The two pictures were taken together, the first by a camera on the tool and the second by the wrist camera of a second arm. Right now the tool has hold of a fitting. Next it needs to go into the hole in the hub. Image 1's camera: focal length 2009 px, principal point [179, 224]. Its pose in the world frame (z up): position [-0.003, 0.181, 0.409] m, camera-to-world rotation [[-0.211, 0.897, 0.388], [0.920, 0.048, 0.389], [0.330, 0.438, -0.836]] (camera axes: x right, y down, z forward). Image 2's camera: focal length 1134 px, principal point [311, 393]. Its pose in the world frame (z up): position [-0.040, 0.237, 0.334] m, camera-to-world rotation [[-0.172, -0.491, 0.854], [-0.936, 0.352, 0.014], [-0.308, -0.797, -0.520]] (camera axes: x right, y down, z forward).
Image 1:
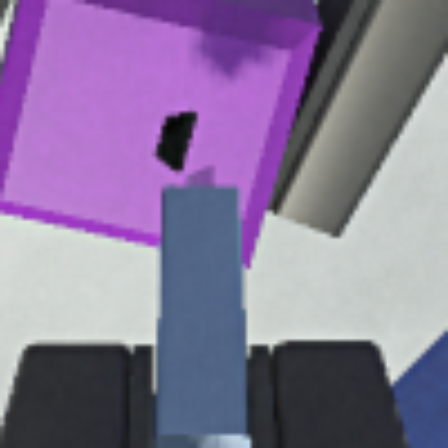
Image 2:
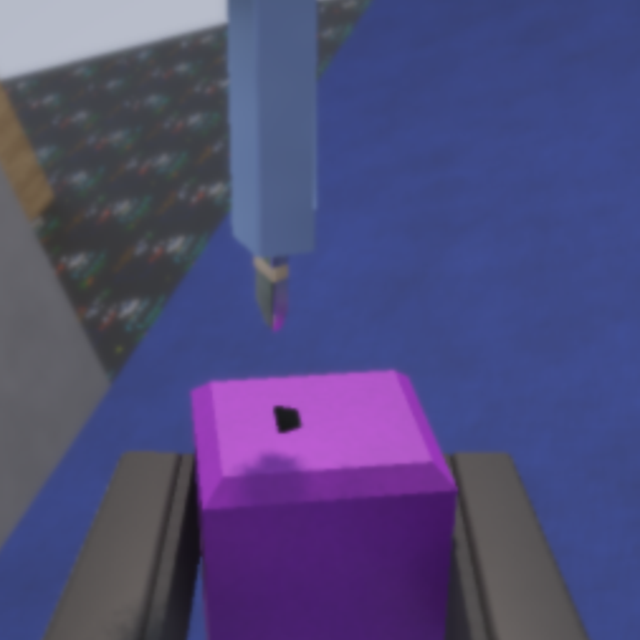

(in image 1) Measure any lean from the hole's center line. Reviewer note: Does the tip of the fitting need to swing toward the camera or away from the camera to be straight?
The tip needs to swing 3° away from the camera.
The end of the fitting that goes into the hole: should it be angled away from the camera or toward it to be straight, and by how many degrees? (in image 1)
Away from the camera, 3°
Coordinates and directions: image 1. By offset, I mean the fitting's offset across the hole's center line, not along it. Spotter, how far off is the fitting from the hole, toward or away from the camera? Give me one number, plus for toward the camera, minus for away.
+0.6 mm
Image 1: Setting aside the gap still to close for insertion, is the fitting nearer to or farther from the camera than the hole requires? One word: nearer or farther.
nearer
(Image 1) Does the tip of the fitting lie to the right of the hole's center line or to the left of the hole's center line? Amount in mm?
1.6 mm right
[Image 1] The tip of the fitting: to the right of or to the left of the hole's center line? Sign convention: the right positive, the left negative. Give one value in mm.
1.6
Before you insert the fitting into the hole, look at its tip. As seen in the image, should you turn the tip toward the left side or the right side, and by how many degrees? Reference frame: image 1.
The left side, 2 degrees
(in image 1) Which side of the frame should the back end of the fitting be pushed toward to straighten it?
Right
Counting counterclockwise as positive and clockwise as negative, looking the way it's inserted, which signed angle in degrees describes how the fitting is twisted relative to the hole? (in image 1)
14°
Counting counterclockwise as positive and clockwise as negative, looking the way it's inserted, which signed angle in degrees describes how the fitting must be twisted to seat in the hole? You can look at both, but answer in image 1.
-14°
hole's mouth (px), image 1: [174, 139]
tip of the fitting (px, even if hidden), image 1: [199, 182]
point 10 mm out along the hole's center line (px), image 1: [177, 189]
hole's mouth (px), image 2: [287, 418]
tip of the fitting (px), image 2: [273, 325]
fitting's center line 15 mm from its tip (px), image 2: [272, 160]
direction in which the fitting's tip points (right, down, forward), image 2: [-0.01, 0.90, 0.44]
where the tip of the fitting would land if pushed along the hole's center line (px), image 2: [274, 425]
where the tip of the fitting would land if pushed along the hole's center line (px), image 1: [195, 130]
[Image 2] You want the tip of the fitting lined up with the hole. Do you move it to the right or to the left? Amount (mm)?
1.2 mm right
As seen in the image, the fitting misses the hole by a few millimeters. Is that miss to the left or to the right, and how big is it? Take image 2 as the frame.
To the left, 1.2 mm
